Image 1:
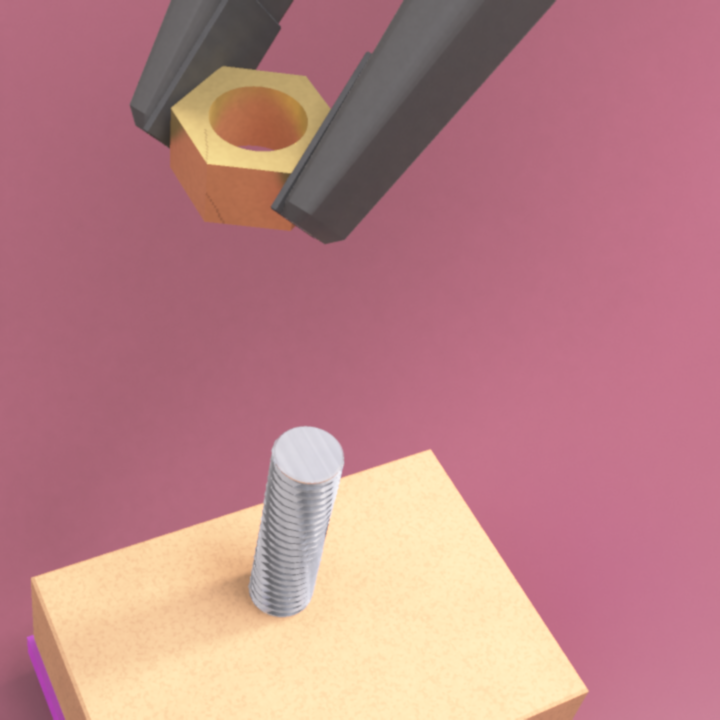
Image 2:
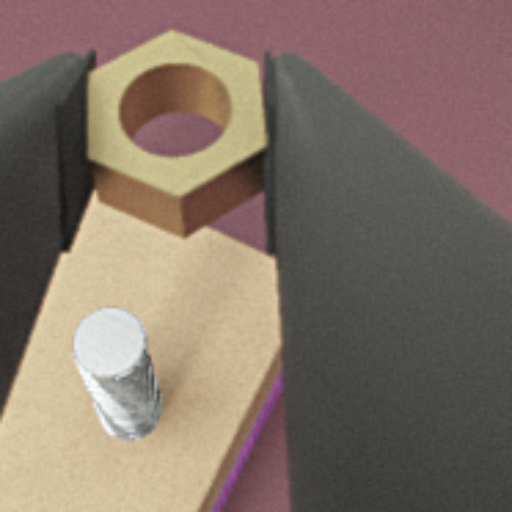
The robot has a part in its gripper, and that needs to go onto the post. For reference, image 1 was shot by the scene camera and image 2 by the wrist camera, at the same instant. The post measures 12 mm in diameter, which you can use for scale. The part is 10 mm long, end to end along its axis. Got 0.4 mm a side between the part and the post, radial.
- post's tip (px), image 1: [308, 452]
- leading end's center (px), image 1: [253, 177]
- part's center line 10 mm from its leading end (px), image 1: [258, 119]
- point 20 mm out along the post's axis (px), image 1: [325, 370]
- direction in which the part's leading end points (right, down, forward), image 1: [-0.13, 0.64, 0.76]
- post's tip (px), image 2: [108, 340]
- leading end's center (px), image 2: [180, 156]
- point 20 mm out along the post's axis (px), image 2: [93, 295]
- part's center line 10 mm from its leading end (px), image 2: [175, 109]
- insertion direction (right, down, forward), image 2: [0.00, 0.54, 0.84]
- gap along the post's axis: 52 mm
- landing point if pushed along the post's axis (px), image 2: [196, 310]
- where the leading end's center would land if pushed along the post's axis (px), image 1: [222, 425]
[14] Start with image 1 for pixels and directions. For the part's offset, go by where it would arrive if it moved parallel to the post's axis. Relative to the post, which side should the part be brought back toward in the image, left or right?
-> Right
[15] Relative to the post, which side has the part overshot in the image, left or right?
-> Left
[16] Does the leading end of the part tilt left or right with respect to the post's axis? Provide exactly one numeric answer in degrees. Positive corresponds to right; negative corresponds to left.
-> 1
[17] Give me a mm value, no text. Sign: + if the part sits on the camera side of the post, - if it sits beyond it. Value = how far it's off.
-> -3
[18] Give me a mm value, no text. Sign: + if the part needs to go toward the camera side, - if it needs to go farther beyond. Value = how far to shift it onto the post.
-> 3
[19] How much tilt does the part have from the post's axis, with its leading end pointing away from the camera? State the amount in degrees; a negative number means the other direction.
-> 3
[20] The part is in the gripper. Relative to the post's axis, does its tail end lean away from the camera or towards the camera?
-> towards
